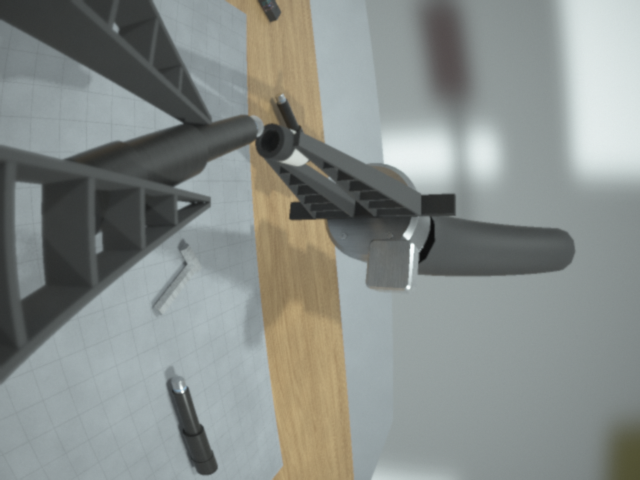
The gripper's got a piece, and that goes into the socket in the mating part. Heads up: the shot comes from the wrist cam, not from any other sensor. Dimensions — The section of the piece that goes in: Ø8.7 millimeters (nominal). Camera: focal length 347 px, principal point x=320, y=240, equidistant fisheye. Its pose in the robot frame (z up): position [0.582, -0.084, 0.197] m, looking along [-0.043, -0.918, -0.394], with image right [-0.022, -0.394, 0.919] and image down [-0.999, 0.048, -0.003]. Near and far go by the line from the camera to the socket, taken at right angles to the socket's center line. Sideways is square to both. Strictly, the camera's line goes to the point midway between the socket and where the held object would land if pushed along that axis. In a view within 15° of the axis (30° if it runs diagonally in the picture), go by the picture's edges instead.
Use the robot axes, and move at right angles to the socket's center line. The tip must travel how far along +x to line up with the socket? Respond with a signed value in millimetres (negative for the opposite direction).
-3.0
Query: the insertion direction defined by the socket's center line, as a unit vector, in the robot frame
[0.00, -1.00, 0.08]
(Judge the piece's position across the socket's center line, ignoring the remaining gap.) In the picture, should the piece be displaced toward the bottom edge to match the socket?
Yes
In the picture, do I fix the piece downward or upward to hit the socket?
Fix it downward in the picture.
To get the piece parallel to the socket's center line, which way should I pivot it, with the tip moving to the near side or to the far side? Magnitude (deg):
Near side, 17°
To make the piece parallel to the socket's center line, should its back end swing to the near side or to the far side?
Far side
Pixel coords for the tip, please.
x=254, y=126
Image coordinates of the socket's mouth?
x=269, y=140
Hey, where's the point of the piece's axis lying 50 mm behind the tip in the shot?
x=169, y=157
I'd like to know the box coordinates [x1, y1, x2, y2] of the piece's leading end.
[244, 116, 263, 136]
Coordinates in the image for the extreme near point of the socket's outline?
x=278, y=143
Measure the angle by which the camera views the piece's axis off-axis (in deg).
29°
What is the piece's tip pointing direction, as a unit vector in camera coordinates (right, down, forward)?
[0.30, -0.44, 0.85]
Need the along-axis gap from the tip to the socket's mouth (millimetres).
12.8 mm
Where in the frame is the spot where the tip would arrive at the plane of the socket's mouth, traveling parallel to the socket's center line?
x=273, y=133
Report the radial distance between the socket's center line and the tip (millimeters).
3.6 mm
